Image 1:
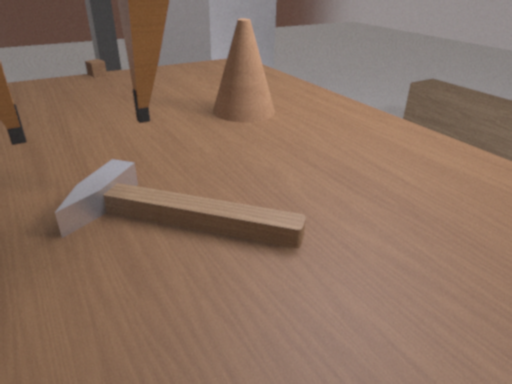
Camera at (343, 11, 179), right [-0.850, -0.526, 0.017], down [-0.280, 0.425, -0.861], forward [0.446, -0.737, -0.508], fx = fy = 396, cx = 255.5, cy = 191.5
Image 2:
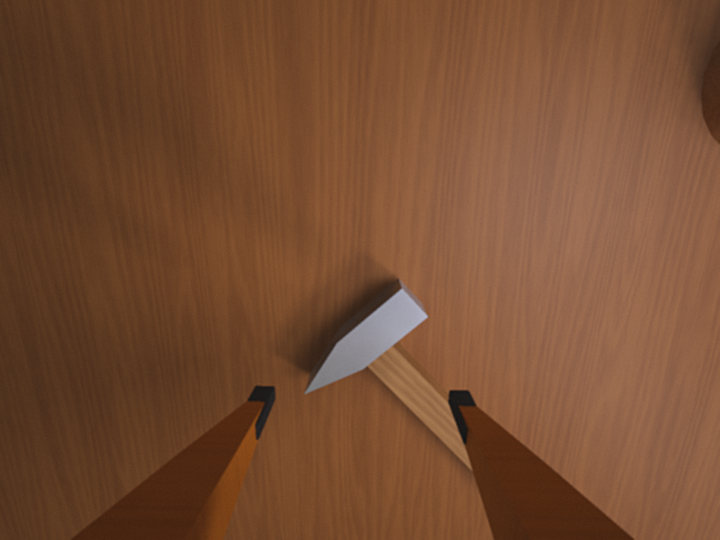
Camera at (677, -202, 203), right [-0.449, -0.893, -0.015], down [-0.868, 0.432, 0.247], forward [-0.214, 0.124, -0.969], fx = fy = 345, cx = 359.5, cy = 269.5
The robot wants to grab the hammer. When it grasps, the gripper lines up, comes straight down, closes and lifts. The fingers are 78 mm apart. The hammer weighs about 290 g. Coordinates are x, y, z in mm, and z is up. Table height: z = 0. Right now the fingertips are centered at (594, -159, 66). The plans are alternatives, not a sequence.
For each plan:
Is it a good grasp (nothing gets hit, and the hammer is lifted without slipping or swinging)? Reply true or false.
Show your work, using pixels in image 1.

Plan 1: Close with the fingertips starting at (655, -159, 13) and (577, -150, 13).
Open fingertips: (52, 173) and (104, 203)
Their height above the table: 13 mm
Way in: clear.
The fingers overlap it by 9 mm from their tips.
Width at the pads: 21 mm
Once gripped, the pads press on it about 10° from head-on.
Weight: about 290 g
Center of mass: (112, 193), 16 mm horizontally from the middle of where it's gripped
The pads can hold that.
Answer: true

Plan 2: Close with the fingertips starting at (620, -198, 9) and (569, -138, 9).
Open fingertips: (115, 170) and (100, 217)
Their height above the table: 9 mm
Way in: clear.
The fingers overlap it by 13 mm from their tips.
Width at the pads: 56 mm
Once gripped, the pads press on it about 15° from head-on.
Weight: about 290 g
Center of mass: (112, 193), 9 mm horizontally from the middle of where it's gripped
The pads can hold that.
Answer: true

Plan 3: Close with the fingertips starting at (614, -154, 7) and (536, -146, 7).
Open fingertips: (80, 194) and (139, 229)
Their height above the table: 7 mm
Way in: clear.
The fingers overlap it by 15 mm from their tips.
Width at the pads: 24 mm
Once gripped, the pads press on it about 10° from head-on.
Weight: about 290 g
Center of mass: (112, 193), 15 mm horizontally from the middle of where it's gripped
The pads can hold that.
Answer: true

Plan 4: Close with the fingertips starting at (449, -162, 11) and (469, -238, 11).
Open fingertips: (253, 255) and (281, 196)
Their height above the table: 11 mm
Way in: clear.
The fingers overlap it by 6 mm from their tips.
Width at the pads: 19 mm
Once gripped, the pads press on it head-on.
Weight: about 290 g
Center of mass: (112, 193), 133 mm horizontally from the middle of where it's gripped
That's more twist than the pads can resist.
Answer: false

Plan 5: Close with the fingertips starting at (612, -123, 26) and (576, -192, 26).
Open fingertips: (40, 190) and (143, 167)
Their height above the table: 26 mm
Way in: clear.
Between the pads: nothing. They close 4 mm short of it.
Answer: false

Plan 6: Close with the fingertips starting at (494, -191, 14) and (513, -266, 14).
Open fingertips: (223, 210) and (253, 166)
Their height above the table: 14 mm
Way in: a finger hits the hammer at (215, 213).
Answer: false
